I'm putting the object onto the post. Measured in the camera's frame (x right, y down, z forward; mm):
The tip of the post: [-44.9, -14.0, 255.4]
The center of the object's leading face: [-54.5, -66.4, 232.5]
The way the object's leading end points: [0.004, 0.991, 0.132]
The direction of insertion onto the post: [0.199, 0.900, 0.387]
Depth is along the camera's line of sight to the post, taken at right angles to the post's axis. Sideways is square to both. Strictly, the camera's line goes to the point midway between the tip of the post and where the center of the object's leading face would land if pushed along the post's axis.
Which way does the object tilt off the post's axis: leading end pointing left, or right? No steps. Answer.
Left
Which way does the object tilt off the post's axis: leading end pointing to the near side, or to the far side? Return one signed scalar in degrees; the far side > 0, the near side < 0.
-12.9
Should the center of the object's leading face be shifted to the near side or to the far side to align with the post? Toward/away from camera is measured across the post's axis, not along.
Far side
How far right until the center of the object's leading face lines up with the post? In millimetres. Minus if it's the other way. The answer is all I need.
-2
